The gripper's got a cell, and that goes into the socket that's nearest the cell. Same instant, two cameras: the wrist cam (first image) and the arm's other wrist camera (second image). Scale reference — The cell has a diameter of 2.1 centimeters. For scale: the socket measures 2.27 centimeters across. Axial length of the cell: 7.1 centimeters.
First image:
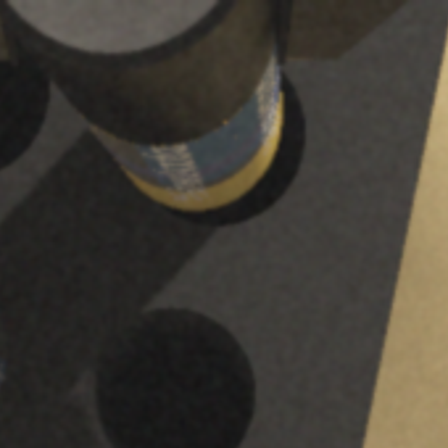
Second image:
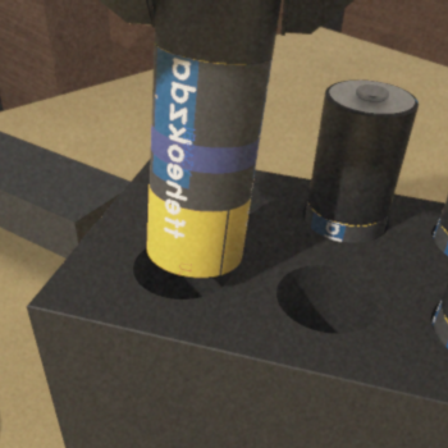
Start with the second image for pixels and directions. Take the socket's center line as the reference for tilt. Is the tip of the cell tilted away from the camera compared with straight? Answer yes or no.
no
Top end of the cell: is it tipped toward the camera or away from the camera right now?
away
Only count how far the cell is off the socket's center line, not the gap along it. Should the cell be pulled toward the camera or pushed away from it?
pushed
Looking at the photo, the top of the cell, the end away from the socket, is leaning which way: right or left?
right
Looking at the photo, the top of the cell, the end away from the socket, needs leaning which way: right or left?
left
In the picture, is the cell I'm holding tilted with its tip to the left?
Yes
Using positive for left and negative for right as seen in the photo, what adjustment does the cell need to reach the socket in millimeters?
+2.7 mm
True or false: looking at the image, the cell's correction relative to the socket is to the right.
False
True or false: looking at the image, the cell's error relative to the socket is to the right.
True
